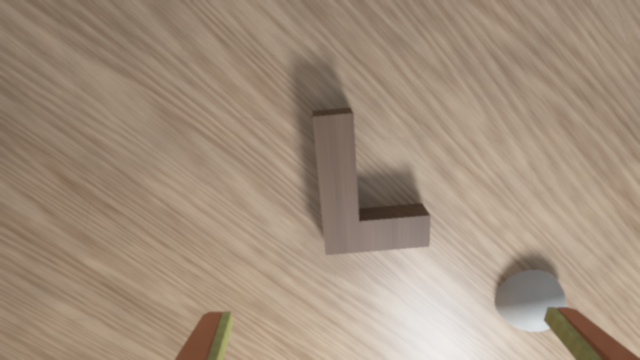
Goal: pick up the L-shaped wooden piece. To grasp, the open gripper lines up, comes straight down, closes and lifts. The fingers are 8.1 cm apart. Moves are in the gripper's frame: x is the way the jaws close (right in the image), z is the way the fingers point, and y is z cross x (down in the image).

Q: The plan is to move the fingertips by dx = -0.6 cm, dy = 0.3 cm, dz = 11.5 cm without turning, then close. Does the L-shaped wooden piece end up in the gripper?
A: Yes

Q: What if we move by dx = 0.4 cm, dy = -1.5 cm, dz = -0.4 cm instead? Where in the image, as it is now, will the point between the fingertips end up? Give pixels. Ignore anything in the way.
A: (414, 278)

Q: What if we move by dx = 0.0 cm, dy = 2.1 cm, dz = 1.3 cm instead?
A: (376, 335)

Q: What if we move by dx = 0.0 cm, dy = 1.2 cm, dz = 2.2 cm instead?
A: (373, 294)
